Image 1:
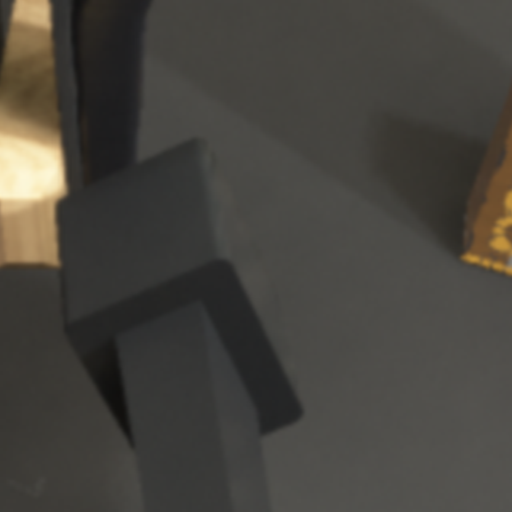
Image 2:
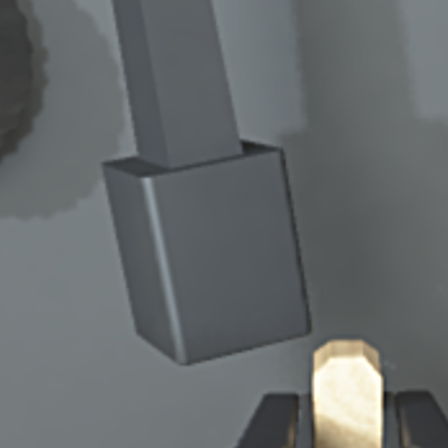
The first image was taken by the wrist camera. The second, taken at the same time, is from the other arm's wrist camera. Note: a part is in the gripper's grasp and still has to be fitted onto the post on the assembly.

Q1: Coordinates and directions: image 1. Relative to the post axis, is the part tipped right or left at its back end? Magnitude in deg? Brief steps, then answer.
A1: Leading end at [167, 248]
30 mm back along its center line: [201, 461]
If it were straight, that would be at [151, 458]
The difference has a component of 50.5 px right
At about 12.87 px/mm, that's 50.5 / 12.87 = 3.9 mm
Its back end leans asin(3.9 / 30) = 7° that way, so its leading end points left
=> right, 7 deg
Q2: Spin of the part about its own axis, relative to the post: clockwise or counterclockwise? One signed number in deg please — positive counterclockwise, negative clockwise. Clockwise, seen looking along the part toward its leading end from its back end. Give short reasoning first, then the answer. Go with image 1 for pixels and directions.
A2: Across its leading end, its midline runs from [93, 280] to [242, 215]
Matched to the post, that would run from [85, 254] to [249, 242]
So it's rolled about 22° counterclockwise
=> 22
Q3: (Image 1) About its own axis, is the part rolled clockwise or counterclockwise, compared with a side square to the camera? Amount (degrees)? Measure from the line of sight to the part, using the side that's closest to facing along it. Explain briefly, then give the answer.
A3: Across its leading end, its midline runs from [93, 280] to [242, 215]
Square to the camera, that would run from [86, 261] to [248, 235]
So it's rolled about 16° counterclockwise
=> counterclockwise, 16 deg
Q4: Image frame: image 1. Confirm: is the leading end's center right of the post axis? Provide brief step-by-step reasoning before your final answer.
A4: Leading end at [167, 248], post at [22, 231]
Gap along the axis ≈ 1.8 mm
Pushed straight on, it lands at [168, 237]
Its miss has a component of 146.0 px right
Scale that way ≈ 11.34 px/mm
Offset = 146.0 / 11.34 = 12.9 mm
=> yes
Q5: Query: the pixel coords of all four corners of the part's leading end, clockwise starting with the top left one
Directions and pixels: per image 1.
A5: [49, 201], [203, 131], [279, 292], [135, 354]
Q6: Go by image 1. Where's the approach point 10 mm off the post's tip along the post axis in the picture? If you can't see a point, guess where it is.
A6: [11, 294]
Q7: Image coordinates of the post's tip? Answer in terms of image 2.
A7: [346, 349]
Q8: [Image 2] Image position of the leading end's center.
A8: [222, 334]
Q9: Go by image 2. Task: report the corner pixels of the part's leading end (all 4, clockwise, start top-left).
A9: [134, 334], [259, 304], [316, 333], [179, 368]
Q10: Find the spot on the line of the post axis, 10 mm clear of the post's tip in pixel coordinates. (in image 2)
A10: [345, 256]
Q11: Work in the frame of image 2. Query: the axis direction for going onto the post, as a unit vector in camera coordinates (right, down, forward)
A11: [0.01, 0.93, 0.36]
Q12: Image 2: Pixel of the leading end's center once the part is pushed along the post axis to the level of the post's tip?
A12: [222, 350]
